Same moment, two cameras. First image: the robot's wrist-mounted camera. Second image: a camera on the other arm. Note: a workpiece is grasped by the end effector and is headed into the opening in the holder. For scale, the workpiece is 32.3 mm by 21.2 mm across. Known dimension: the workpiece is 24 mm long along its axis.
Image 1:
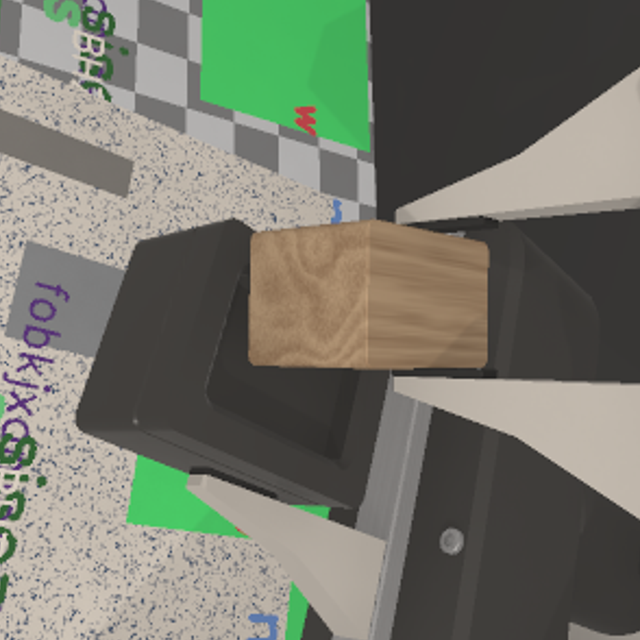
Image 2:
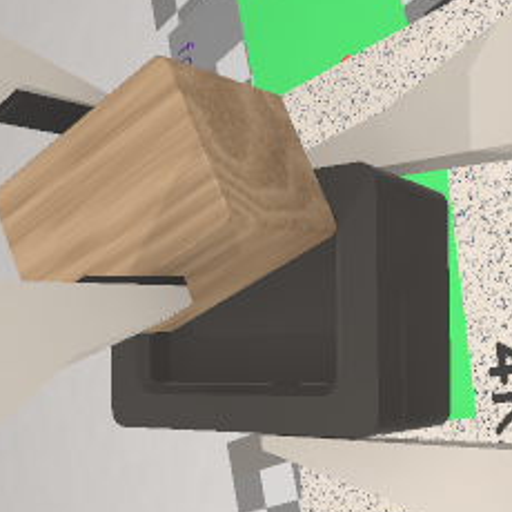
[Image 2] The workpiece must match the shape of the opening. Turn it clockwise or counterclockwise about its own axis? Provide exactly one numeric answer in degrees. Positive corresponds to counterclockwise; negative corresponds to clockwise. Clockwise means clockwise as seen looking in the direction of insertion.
-23
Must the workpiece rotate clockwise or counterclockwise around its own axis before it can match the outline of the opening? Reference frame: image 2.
clockwise
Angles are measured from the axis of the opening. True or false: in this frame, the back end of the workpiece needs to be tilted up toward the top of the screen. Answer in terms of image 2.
True
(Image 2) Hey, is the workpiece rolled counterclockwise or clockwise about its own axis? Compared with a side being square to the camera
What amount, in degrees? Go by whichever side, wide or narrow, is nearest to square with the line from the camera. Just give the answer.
33° counterclockwise
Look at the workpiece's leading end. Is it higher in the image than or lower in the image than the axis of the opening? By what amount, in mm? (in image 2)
12.0 mm higher
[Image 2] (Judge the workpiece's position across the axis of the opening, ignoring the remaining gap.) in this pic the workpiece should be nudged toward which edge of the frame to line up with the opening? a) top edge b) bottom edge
b
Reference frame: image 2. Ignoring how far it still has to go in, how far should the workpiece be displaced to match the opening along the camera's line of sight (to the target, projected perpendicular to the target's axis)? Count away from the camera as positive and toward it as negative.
-3.0 mm
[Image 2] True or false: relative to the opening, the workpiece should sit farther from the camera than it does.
False
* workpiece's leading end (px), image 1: x=319, y=303
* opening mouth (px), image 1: x=299, y=371
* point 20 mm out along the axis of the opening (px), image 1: x=393, y=364
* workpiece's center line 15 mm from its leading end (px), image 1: x=387, y=301
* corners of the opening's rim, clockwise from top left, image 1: x=247, y=268, x=371, y=350, x=346, y=464, x=209, y=397
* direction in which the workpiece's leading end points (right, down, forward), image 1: [-0.79, 0.01, 0.61]
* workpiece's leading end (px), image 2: x=219, y=218
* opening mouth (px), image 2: x=229, y=306
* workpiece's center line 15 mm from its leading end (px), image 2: x=149, y=211
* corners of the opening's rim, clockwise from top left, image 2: x=143, y=239, x=330, y=216, x=331, y=385, x=143, y=383
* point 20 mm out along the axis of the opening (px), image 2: x=130, y=298
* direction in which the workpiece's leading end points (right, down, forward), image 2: [0.55, -0.05, 0.84]
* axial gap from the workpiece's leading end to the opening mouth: 1.3 mm
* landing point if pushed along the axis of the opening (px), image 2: x=225, y=219
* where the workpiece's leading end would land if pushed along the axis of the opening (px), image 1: x=313, y=304
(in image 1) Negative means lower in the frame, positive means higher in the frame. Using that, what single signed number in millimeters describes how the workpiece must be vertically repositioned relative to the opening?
-11.2 mm
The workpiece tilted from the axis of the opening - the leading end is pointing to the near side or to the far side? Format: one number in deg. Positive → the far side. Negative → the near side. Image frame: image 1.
1
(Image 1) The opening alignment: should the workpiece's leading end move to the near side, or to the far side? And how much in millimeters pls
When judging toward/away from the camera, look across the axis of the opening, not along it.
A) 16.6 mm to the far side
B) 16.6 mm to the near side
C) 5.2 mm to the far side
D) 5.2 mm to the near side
D
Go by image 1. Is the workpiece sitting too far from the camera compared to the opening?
Yes
